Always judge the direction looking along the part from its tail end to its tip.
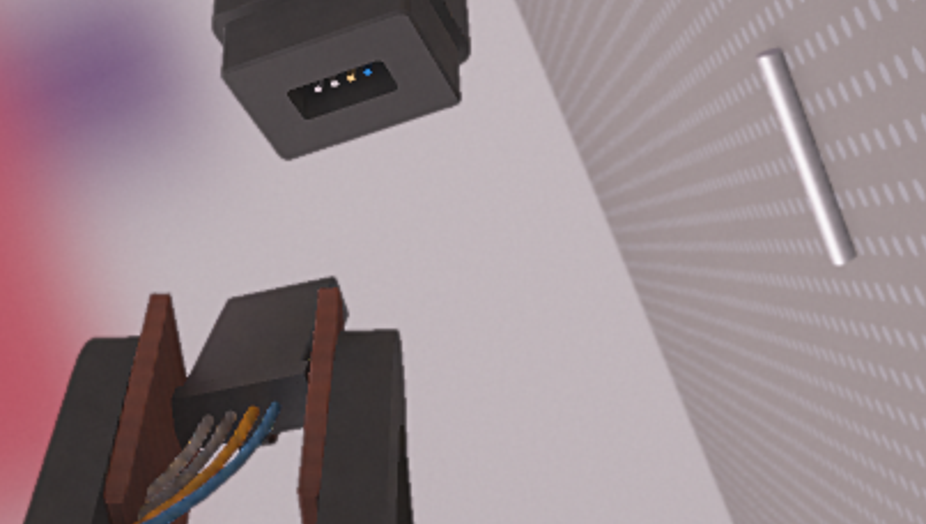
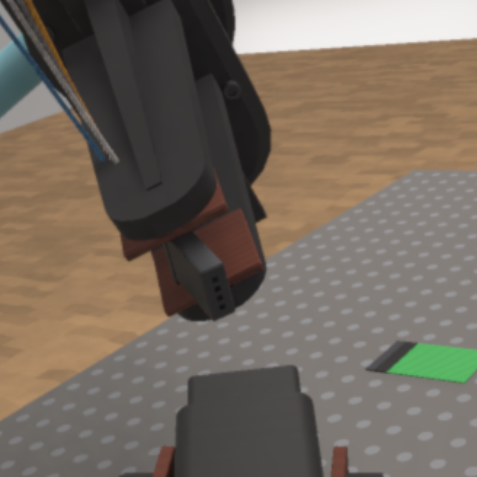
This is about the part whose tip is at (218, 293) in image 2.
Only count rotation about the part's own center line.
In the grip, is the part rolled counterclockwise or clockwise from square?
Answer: Counterclockwise

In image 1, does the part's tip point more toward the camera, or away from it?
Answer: Away

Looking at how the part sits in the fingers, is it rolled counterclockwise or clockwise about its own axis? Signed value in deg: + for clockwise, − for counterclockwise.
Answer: -14
